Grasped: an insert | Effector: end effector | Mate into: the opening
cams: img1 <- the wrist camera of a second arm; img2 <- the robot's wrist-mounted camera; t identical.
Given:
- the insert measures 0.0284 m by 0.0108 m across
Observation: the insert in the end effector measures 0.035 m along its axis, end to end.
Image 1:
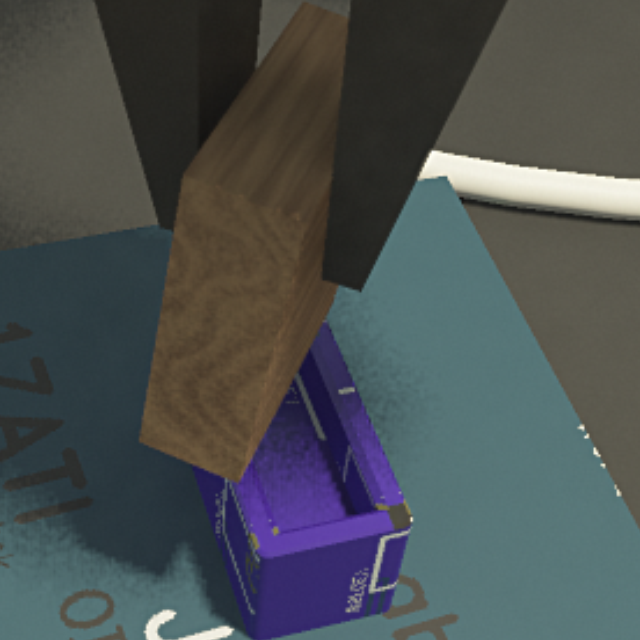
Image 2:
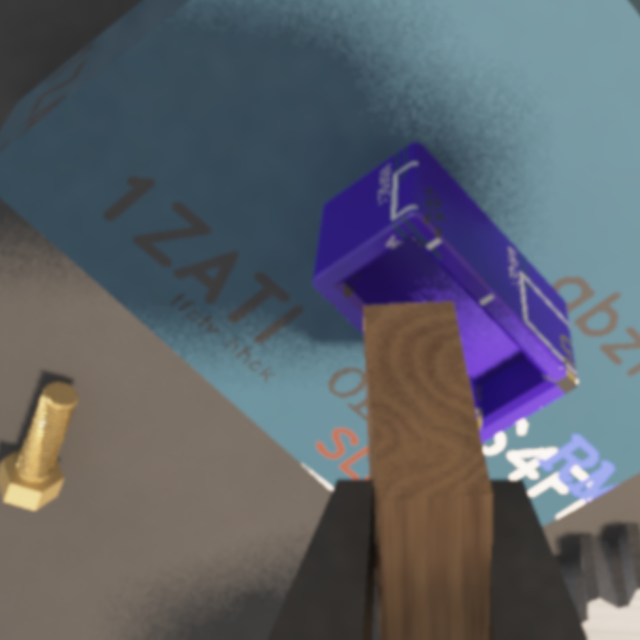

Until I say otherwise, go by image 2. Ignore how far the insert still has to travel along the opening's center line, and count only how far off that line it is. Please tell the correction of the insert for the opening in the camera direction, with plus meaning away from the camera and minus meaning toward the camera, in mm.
-3.4 mm
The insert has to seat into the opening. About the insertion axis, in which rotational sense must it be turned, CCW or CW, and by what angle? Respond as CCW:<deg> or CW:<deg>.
CCW:38
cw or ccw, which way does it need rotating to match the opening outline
ccw
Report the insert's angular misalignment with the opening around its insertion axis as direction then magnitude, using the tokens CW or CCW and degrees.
CW 38
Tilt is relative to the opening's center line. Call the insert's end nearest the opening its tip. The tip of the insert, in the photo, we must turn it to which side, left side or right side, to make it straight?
right
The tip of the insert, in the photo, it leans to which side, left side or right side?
left
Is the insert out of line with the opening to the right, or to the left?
left
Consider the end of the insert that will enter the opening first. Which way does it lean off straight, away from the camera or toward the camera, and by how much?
Away from the camera, 4°
